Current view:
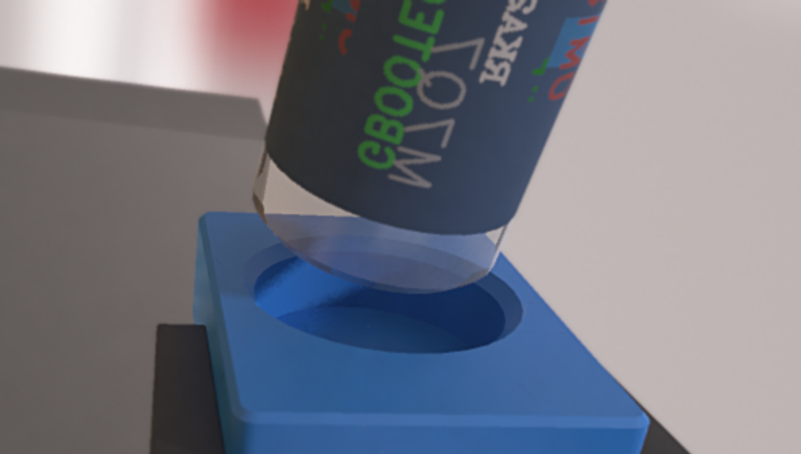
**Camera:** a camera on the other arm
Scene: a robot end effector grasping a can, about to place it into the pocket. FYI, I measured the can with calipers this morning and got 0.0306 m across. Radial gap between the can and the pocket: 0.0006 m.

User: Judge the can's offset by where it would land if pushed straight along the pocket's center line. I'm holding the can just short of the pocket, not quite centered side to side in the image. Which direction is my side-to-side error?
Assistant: Leftward.
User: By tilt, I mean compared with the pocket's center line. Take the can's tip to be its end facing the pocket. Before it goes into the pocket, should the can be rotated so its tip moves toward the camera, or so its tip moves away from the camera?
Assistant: It should be rotated so its tip moves toward the camera.
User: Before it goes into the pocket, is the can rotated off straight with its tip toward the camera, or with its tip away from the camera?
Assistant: It's rotated with its tip away from the camera.
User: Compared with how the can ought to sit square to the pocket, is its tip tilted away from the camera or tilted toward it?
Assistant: Away from the camera
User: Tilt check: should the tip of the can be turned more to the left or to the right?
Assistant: right
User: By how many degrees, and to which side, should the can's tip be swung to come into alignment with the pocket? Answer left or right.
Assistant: 9.1 degrees, right
